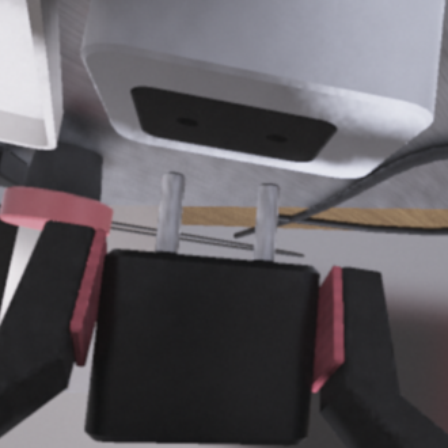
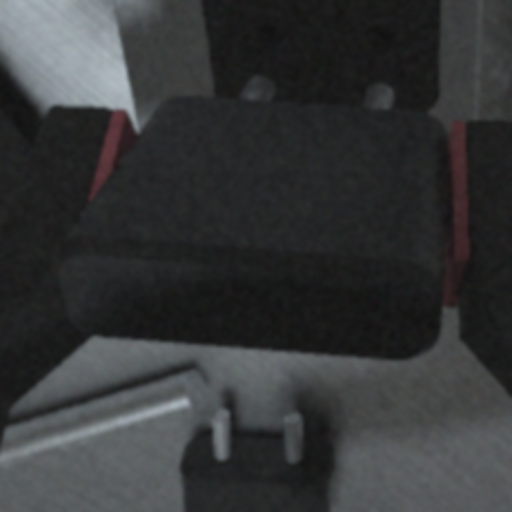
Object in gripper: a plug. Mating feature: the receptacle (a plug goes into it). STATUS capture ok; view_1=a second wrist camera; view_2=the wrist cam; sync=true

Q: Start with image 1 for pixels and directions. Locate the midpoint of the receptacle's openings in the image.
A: (232, 130)
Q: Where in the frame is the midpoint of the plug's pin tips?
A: (223, 179)
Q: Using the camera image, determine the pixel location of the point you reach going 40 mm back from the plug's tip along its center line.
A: (204, 383)
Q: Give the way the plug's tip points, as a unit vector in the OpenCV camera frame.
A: [0.07, -0.99, 0.12]
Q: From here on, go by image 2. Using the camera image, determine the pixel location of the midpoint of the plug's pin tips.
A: (320, 90)
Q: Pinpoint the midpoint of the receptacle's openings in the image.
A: (323, 35)
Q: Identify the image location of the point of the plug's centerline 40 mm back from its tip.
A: (264, 249)
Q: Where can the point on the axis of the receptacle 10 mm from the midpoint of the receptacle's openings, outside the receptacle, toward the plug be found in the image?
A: (317, 62)
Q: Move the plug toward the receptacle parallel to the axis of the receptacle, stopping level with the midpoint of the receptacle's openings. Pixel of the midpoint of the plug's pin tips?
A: (327, 57)
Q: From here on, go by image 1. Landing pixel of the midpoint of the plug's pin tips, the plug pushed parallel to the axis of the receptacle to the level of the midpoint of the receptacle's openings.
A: (231, 123)
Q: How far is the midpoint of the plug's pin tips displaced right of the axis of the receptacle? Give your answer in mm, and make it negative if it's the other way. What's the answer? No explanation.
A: -0.4
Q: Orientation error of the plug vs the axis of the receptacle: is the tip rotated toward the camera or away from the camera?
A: Toward
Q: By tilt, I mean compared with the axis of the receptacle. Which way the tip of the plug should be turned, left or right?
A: It should be turned to the right.
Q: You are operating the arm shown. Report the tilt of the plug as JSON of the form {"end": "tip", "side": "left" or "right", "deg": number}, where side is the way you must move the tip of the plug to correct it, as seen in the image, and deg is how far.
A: {"end": "tip", "side": "right", "deg": 4}
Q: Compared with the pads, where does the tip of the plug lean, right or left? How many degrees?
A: Left, 4°
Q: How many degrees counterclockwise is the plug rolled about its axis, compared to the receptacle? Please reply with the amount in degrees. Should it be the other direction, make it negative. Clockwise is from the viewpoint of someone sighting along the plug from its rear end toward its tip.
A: -3
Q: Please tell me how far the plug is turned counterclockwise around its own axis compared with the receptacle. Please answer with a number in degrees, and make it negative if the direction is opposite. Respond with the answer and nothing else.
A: -3
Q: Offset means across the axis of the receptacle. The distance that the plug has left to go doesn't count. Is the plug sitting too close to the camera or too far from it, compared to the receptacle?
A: Too close
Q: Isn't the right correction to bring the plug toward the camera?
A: No
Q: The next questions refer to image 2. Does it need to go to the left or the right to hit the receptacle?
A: left
